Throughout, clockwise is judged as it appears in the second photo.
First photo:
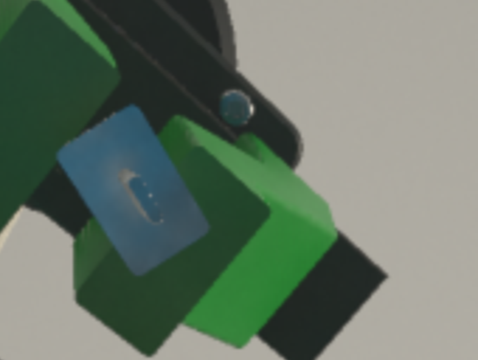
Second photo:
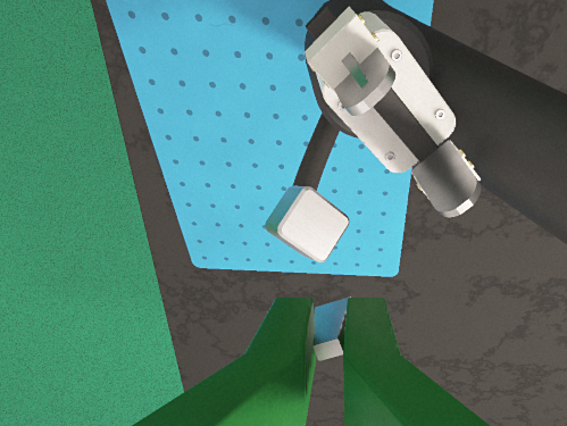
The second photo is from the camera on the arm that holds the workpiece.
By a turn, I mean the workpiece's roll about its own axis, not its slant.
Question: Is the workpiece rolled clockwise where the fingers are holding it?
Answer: No
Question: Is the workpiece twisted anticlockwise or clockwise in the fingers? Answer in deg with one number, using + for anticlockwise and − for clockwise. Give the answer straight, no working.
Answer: 19
